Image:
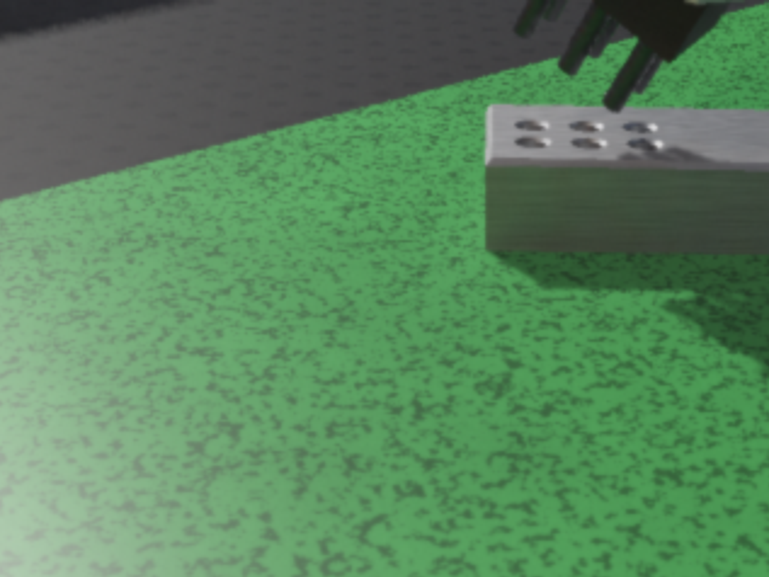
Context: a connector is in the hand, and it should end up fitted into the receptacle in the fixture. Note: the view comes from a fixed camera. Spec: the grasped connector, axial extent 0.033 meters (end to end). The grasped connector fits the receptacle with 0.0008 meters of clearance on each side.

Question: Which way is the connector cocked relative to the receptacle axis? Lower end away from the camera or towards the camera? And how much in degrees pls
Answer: away, 18°
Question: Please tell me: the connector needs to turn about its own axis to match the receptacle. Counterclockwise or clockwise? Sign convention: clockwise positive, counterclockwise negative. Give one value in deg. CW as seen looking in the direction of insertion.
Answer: -26
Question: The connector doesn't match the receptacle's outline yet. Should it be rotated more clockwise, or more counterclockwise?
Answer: It should be rotated more counterclockwise.
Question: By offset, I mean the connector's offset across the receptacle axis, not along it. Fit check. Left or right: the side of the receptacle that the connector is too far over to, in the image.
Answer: Left
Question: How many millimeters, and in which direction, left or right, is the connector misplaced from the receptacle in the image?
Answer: 2.4 mm, left
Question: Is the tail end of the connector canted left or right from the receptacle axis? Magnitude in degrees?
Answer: right, 26°
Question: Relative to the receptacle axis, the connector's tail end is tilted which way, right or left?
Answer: right
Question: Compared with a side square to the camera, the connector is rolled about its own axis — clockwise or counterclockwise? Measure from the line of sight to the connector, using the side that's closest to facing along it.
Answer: clockwise
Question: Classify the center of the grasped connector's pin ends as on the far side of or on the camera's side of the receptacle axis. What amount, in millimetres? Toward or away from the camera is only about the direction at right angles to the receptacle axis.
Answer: far side, 0.7 mm
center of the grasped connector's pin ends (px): (579, 59)
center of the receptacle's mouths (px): (587, 134)
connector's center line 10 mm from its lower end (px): (601, 20)
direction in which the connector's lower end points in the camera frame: [-0.46, 0.52, 0.72]
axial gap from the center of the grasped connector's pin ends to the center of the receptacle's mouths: 15.6 mm
